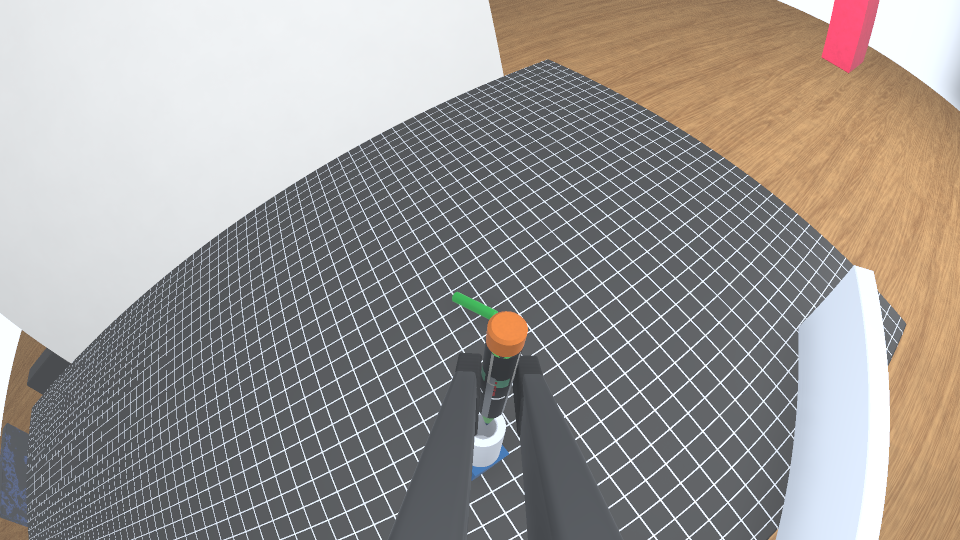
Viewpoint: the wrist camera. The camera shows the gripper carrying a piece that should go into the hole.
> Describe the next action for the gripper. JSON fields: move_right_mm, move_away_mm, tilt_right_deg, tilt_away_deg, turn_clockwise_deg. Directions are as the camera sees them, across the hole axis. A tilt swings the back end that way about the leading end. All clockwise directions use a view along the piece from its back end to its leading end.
{"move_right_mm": -1.6, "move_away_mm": 0.1, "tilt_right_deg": -2, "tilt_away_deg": 3, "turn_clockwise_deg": 0}

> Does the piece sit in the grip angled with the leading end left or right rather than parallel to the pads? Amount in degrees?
2 deg left
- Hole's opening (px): (483, 425)
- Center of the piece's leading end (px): (486, 424)
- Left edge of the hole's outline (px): (469, 424)
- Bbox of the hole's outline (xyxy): [469, 413, 496, 438]
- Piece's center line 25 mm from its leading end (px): (490, 405)
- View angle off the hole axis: 21 deg
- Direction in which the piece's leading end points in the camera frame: [-0.06, 0.66, 0.75]
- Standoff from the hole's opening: 2.9 mm
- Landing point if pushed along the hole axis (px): (486, 426)
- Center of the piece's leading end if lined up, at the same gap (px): (483, 423)
